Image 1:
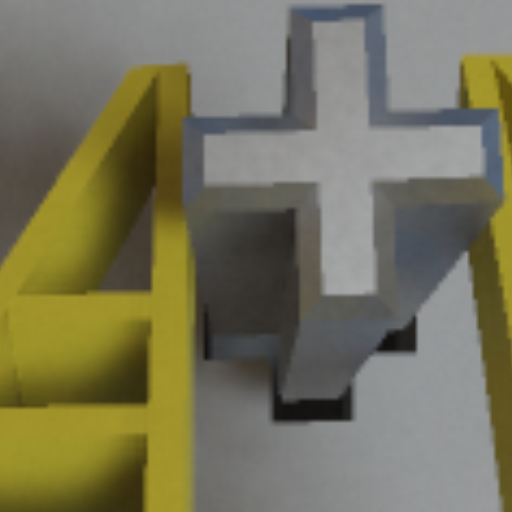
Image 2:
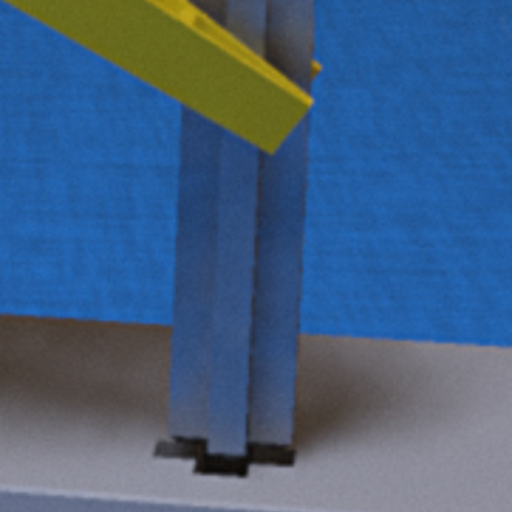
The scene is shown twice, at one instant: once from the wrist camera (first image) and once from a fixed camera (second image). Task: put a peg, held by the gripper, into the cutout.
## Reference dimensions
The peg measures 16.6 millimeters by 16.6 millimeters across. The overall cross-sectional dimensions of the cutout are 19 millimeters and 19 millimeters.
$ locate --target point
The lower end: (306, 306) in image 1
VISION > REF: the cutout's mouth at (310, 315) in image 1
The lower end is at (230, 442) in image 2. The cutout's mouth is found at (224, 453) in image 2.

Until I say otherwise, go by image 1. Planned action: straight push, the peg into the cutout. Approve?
Yes. It's lined up and straight, so push it straight in.
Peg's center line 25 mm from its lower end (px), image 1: (316, 267)
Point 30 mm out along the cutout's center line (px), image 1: (322, 270)
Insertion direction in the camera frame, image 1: [0.08, 0.27, 0.96]
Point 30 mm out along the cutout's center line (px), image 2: (234, 243)
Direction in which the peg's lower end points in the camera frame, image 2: [0.00, 0.97, 0.26]
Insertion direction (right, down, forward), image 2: [0.00, 0.97, 0.26]
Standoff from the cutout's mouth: 1.6 mm
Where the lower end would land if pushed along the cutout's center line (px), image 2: (229, 453)
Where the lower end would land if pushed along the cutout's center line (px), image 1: (306, 308)
